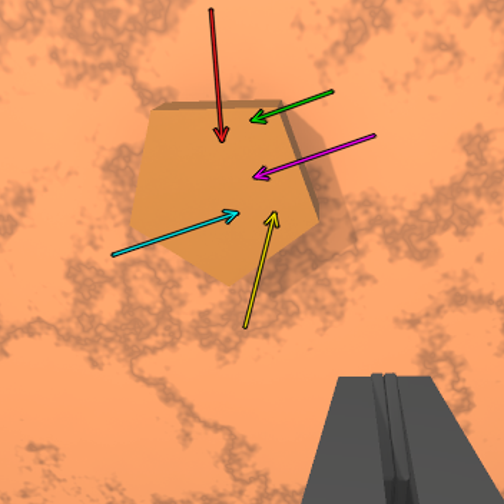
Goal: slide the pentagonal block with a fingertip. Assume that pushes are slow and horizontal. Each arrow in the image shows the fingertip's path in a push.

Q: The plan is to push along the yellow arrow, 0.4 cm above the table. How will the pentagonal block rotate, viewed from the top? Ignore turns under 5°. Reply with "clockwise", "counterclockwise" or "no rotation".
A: counterclockwise
